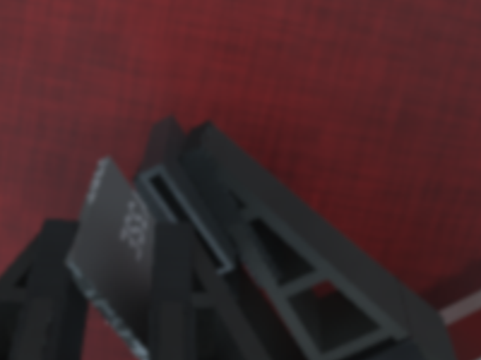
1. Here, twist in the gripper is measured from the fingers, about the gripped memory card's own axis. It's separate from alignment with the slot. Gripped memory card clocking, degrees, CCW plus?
+31.8°

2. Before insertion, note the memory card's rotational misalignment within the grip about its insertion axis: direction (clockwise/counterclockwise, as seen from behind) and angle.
Counterclockwise, 31.8°

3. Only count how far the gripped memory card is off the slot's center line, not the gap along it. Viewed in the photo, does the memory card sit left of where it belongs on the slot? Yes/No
Yes

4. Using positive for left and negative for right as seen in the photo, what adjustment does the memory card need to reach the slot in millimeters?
-8.7 mm

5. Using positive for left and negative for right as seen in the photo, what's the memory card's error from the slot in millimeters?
+8.7 mm

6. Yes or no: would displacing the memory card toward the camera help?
No

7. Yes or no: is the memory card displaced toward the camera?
Yes
